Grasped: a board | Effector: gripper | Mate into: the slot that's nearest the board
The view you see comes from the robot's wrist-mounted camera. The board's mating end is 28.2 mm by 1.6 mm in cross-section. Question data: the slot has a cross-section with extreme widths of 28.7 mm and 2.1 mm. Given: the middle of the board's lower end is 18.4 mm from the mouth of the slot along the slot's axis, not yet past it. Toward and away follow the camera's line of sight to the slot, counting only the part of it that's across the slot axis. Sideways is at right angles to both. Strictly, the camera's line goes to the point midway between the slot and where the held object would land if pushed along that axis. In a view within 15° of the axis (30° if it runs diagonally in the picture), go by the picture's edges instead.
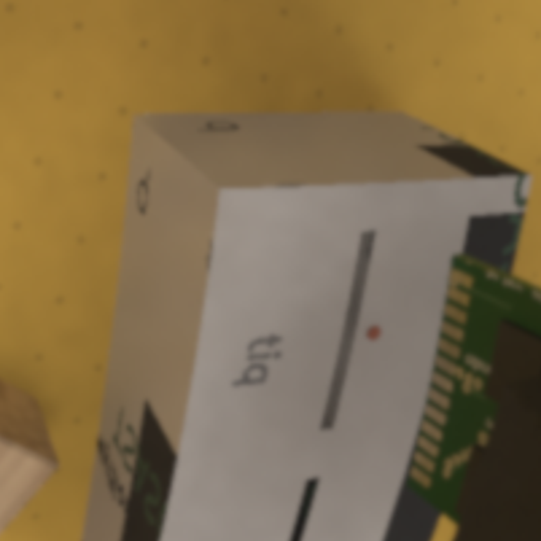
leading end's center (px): (435, 374)
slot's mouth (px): (348, 335)
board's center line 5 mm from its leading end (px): (462, 391)
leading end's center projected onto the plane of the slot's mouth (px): (361, 306)

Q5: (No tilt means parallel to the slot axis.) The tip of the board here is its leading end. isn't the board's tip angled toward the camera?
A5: yes

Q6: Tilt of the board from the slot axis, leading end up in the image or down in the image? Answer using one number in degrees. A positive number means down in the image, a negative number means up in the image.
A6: 8
